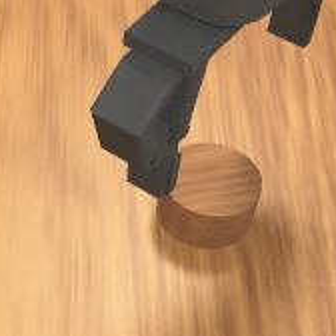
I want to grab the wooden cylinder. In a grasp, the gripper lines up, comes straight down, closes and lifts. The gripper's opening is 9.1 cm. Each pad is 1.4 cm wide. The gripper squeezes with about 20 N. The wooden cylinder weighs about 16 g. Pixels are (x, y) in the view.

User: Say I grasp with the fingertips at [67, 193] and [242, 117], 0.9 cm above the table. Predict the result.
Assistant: The fingers miss it, and close on air.
